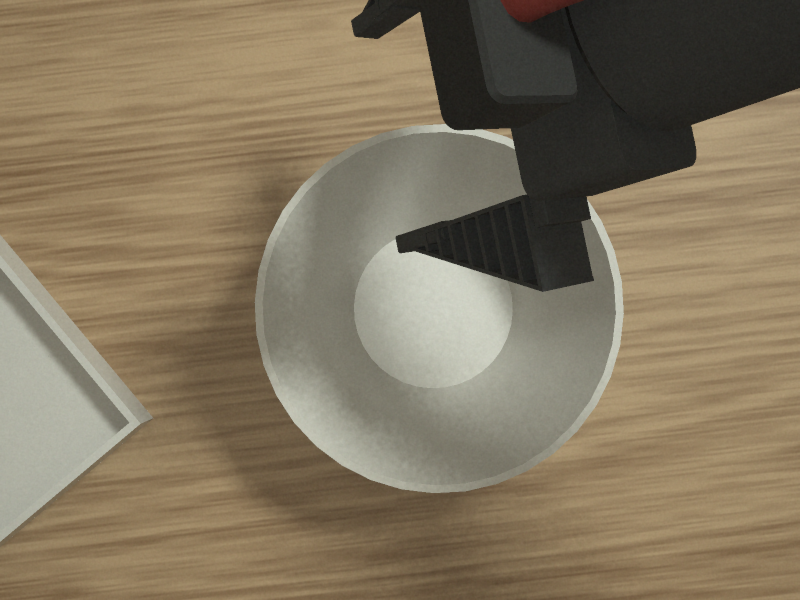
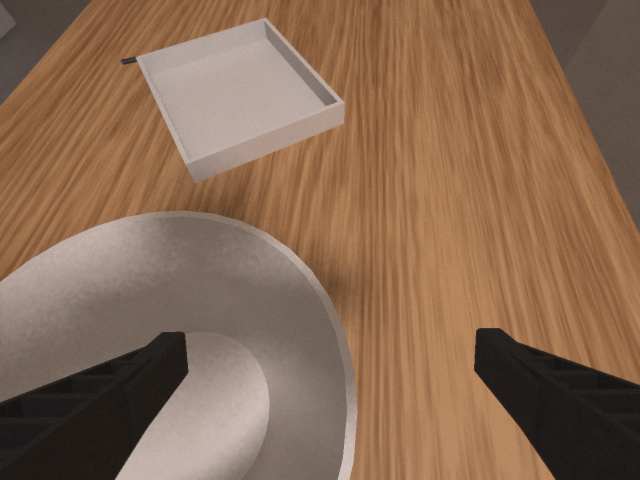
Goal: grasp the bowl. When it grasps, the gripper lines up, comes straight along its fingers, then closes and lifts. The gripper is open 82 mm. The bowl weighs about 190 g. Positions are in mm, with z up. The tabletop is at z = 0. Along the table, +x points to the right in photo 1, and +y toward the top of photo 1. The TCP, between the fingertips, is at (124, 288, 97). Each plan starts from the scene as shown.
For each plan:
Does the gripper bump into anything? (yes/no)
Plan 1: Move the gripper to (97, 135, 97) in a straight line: no
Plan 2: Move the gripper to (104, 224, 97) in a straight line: no
